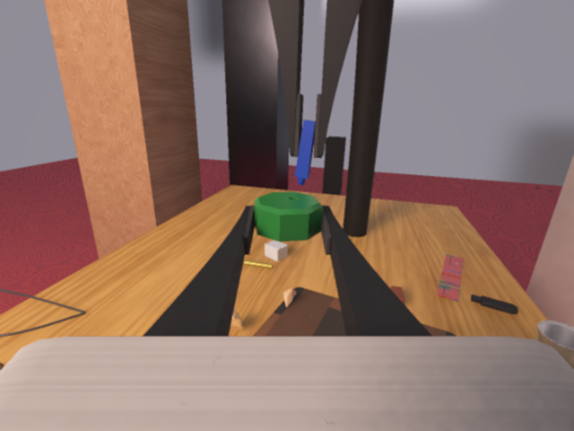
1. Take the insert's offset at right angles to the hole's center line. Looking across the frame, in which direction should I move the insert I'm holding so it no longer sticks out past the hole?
To the left.
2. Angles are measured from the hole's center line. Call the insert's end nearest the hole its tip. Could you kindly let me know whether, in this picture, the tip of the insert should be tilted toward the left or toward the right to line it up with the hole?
The tip should be tilted toward the right.
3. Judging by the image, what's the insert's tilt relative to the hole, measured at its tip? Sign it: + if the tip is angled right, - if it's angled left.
-6°
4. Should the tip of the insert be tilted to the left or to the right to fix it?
The tip should be tilted to the right.
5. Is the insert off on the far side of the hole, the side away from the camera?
Yes
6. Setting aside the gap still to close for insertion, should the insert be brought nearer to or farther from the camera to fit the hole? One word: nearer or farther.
nearer
